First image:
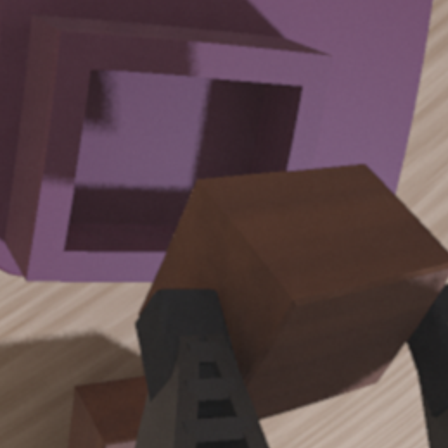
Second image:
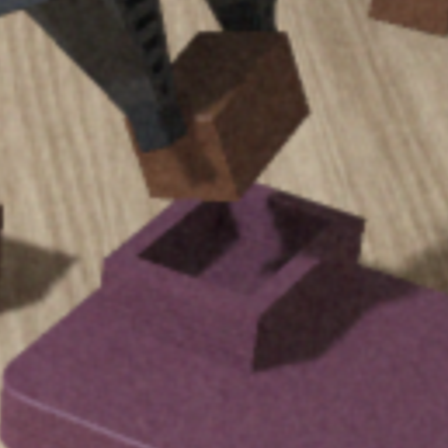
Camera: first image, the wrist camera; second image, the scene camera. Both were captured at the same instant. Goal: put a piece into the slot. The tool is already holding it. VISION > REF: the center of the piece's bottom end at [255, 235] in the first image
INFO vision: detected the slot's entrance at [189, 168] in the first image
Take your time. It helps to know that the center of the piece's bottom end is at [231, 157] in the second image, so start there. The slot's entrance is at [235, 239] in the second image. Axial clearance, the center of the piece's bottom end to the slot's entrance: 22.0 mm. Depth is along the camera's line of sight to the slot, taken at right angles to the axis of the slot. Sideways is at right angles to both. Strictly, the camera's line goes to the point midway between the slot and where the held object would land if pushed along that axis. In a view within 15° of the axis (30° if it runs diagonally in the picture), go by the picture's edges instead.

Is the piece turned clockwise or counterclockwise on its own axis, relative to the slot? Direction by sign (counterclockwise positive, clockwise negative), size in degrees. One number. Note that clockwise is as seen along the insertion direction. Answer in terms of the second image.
0
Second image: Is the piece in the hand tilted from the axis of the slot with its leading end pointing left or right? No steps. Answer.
Right
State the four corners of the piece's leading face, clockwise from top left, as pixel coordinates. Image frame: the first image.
[196, 180], [359, 164], [299, 279], [140, 308]
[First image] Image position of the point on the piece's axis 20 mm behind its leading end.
[330, 332]
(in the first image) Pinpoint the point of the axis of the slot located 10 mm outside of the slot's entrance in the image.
[215, 188]
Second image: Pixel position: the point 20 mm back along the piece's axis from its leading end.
[208, 85]
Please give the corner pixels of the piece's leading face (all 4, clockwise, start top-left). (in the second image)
[223, 115], [308, 116], [238, 201], [154, 198]
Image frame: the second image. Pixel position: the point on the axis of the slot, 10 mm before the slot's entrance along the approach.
[239, 202]
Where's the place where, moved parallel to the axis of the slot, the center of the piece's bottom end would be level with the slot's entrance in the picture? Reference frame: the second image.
[221, 238]
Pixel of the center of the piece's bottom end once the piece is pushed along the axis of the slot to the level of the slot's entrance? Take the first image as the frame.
[194, 184]
